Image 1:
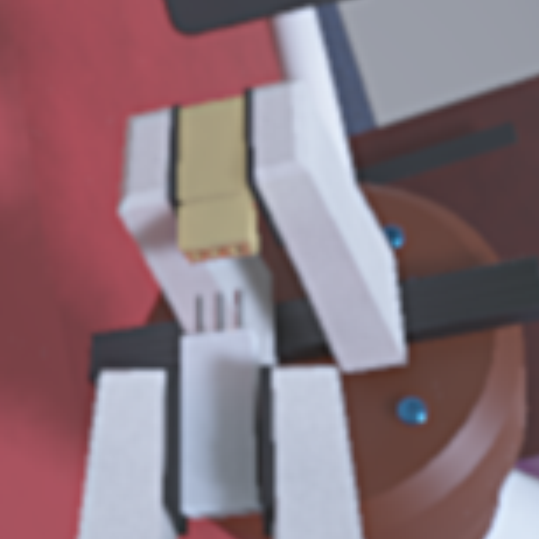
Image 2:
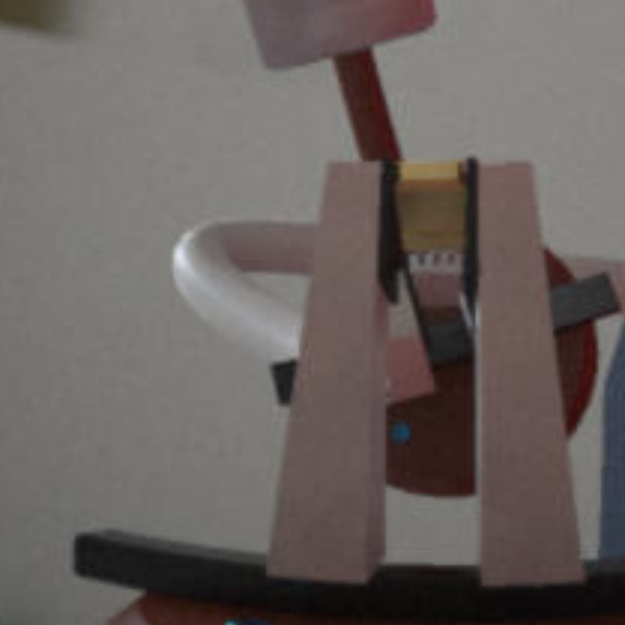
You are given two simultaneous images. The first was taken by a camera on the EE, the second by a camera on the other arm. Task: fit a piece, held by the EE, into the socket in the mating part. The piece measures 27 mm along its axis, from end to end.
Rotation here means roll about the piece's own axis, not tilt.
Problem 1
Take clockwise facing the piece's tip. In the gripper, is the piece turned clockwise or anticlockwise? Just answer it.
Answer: clockwise
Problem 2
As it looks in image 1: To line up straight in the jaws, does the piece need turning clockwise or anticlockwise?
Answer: clockwise
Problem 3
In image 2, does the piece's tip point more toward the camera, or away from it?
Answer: toward
